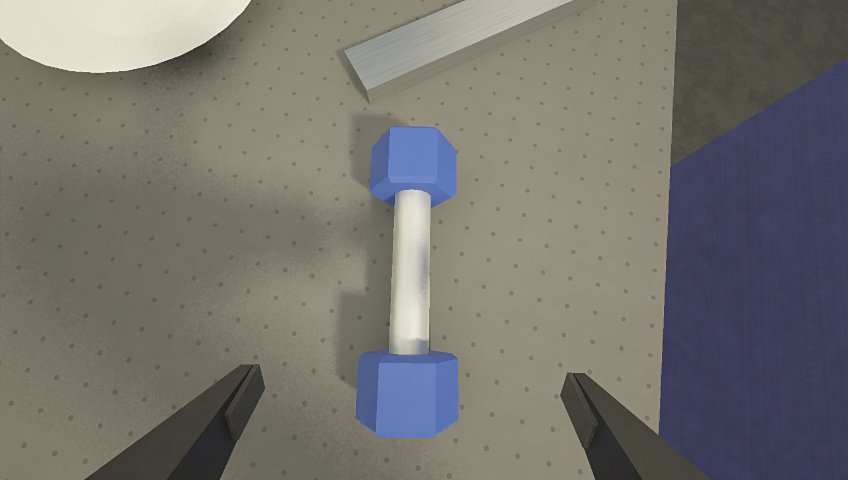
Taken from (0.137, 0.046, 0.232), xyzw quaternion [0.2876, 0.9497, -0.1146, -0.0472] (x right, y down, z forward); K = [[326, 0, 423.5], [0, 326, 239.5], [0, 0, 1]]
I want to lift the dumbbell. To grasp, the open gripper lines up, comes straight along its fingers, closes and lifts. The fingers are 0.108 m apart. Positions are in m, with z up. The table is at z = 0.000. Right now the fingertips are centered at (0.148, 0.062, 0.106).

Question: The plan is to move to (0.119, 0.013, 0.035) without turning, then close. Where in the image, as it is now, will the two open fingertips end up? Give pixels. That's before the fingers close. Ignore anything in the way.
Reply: (322, 257) and (498, 263)

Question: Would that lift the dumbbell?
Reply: No.

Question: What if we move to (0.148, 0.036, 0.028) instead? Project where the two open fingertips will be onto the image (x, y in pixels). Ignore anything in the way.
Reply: (301, 316) and (479, 321)

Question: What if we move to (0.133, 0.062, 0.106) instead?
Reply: (299, 351) and (593, 359)

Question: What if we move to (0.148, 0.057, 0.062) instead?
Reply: (299, 352) and (517, 358)

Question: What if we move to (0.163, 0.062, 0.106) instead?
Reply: (224, 401) and (531, 408)

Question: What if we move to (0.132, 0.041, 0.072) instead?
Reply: (304, 305) and (529, 311)

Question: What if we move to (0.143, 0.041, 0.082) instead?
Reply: (276, 316) and (518, 323)

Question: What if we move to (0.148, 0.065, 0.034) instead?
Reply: (323, 360) and (511, 365)

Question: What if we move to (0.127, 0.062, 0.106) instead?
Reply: (315, 338) and (605, 346)
